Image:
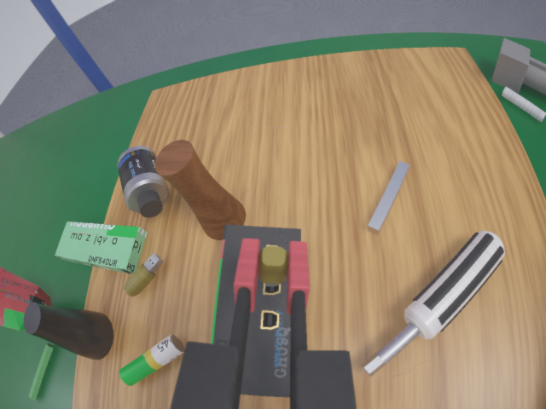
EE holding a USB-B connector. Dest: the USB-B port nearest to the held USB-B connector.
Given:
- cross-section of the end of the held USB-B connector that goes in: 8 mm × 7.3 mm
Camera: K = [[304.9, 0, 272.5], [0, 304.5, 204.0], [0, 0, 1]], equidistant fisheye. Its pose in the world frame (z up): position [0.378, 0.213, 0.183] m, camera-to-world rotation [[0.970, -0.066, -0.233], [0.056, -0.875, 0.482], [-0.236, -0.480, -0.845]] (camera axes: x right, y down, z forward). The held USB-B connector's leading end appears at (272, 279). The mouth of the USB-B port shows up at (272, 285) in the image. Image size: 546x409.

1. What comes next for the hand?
It's lined up and straight, so push it straight in.

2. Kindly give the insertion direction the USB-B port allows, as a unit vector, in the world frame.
[-0.25, 0.00, -0.97]

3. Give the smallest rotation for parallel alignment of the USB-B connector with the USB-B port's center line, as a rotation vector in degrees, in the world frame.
[0, 0, 0]

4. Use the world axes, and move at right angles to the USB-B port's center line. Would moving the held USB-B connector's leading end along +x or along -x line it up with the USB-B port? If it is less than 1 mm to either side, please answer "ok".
ok

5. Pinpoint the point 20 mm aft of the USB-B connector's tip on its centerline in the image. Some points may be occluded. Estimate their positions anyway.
(273, 267)

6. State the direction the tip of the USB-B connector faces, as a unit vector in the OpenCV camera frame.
[-0.02, 0.48, 0.88]

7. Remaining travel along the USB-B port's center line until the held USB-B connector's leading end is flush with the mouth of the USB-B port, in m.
Hard to tell when looking along the axis: about 0.007 to 0.025 m. A side view would settle it.

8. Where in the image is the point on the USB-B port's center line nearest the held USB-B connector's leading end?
(272, 279)

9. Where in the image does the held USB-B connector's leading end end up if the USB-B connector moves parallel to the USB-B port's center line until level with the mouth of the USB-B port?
(272, 285)

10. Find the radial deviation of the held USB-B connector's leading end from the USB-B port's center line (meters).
0.000
